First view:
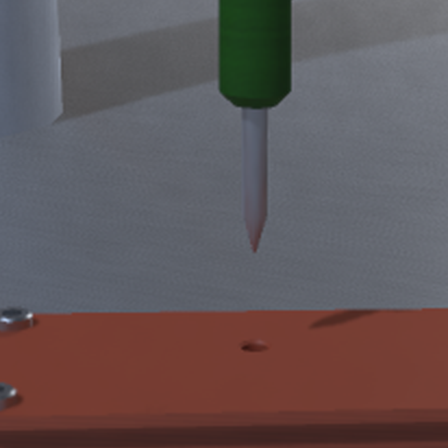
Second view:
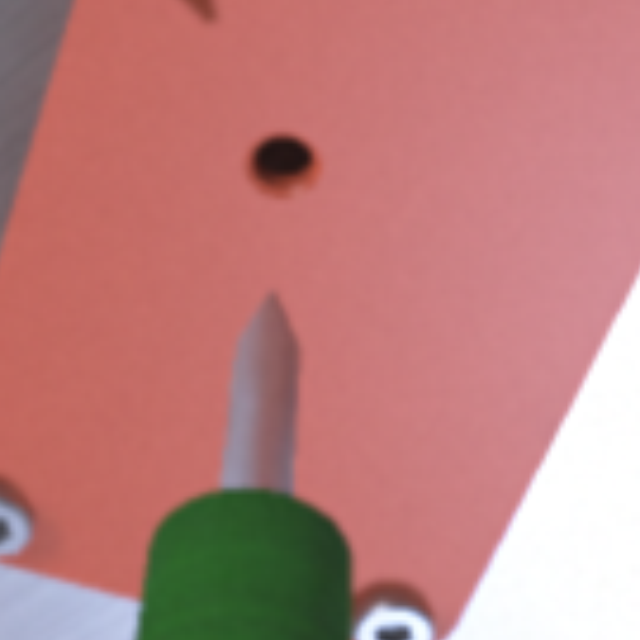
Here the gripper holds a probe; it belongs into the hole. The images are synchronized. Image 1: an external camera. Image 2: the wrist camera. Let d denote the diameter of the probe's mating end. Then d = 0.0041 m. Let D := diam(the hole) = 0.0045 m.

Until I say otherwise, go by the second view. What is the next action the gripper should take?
It's lined up and straight, so slide it straight in.
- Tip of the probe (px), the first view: [254, 251]
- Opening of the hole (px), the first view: [255, 345]
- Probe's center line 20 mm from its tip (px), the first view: [254, 125]
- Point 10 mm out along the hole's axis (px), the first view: [254, 286]
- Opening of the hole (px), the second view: [282, 166]
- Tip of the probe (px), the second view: [272, 294]
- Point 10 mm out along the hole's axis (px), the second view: [276, 244]
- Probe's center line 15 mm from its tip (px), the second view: [260, 443]
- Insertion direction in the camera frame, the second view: [0.06, -0.41, 0.91]
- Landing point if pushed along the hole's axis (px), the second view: [282, 166]
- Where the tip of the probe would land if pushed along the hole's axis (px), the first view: [254, 345]
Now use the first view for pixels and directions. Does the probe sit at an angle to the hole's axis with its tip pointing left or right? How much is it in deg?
0.2 degrees left
